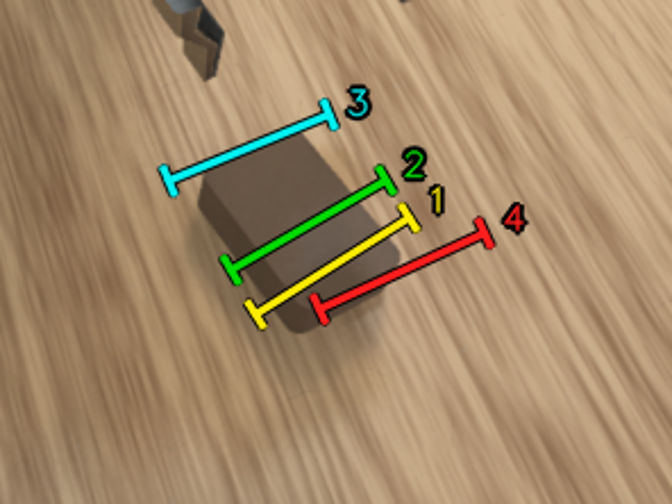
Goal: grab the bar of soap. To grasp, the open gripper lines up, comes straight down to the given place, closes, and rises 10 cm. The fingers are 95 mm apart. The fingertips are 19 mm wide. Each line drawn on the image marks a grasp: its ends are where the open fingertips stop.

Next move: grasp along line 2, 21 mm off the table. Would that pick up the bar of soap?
Yes
